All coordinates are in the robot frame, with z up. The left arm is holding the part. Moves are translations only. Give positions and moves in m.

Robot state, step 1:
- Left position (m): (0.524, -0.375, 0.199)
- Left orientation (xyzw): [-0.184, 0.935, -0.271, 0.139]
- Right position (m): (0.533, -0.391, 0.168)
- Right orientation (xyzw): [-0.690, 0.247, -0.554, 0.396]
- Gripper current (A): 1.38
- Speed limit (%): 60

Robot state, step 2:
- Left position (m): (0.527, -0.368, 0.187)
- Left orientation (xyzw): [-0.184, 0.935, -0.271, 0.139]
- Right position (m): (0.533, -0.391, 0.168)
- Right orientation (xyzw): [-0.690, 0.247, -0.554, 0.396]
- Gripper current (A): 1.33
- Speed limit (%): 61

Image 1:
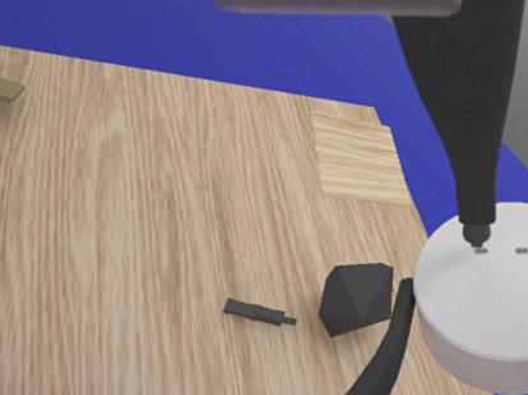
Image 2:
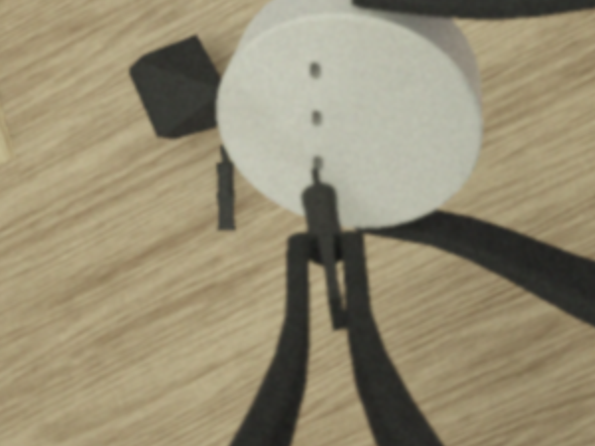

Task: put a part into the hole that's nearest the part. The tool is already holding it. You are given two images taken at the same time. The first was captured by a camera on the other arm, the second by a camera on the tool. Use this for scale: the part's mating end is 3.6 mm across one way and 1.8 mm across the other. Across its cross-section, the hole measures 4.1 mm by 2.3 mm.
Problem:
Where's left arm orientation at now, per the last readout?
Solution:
[-0.184, 0.935, -0.271, 0.139]

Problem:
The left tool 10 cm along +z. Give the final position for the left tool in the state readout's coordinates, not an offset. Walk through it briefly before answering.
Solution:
Now at (0.527, -0.368, 0.187)
Move by (0.000, 0.000, 0.100)
x: 0.527 + 0.000 = 0.527
y: -0.368 + 0.000 = -0.368
z: 0.187 + 0.100 = 0.287
Answer: (0.527, -0.368, 0.287)
